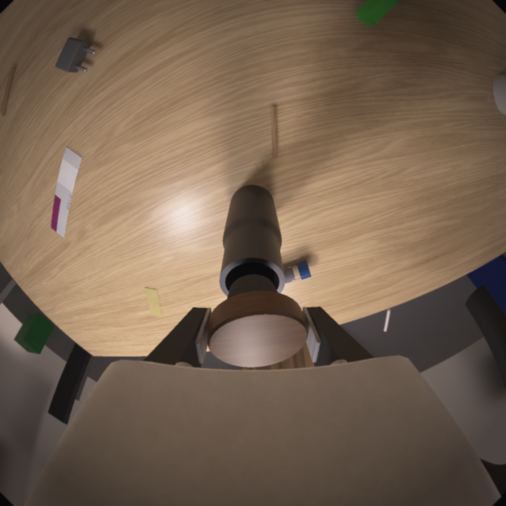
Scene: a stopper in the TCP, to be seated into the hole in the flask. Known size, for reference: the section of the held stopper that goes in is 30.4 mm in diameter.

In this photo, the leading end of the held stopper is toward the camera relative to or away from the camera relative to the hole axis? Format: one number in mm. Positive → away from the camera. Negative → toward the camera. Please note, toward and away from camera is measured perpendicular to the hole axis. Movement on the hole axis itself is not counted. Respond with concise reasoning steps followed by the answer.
Leading end at [251, 291], hole at [252, 283]
Gap along the axis ≈ 9.4 mm
Pushed straight in, it lands at [251, 279]
Its miss has a component of 4.3 px toward the camera
Scale that way ≈ 1.28 px/mm
Offset = 4.3 / 1.28 = 3.4 mm
=> -3.4
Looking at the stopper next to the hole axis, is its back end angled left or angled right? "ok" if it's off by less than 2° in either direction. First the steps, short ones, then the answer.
Leading end at [251, 291]
30 mm back along its center line: [258, 339]
If it were straight, that would be at [251, 341]
The difference has a component of 6.2 px right
At about 2.35 px/mm, that's 6.2 / 2.35 = 2.6 mm
Its back end leans asin(2.6 / 30) = 5° that way, so its leading end points left
=> right
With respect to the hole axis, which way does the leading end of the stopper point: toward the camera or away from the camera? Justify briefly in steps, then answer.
Leading end at [251, 291]
30 mm back along its center line: [258, 339]
If it were straight, that would be at [251, 341]
The difference has a component of 1.8 px toward the camera
At about 1.15 px/mm, that's 1.8 / 1.15 = 1.6 mm
Its back end leans asin(1.6 / 30) = 3° that way, so its leading end points away from the camera
=> away
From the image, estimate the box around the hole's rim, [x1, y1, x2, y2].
[225, 262, 279, 301]
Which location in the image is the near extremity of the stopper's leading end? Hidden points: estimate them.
[251, 274]
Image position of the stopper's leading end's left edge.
[229, 293]
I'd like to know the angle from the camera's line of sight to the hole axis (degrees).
45°
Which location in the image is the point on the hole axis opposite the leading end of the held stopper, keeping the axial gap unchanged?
[252, 296]
